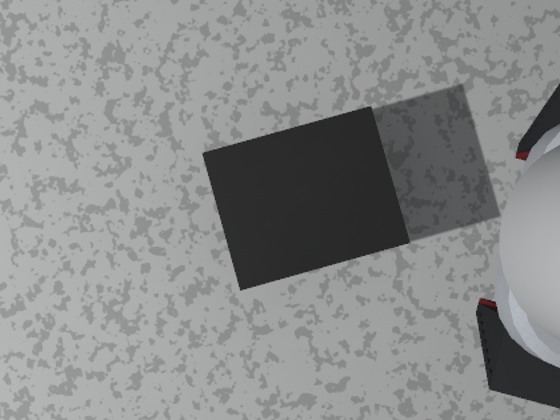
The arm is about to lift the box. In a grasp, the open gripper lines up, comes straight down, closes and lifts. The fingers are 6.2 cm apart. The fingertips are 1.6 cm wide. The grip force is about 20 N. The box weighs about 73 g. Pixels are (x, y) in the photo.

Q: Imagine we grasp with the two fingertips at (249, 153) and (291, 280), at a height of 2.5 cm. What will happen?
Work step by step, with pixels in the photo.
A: Way in: a finger hits the box at (231, 151).
Answer: A finger hits the box on the way in.
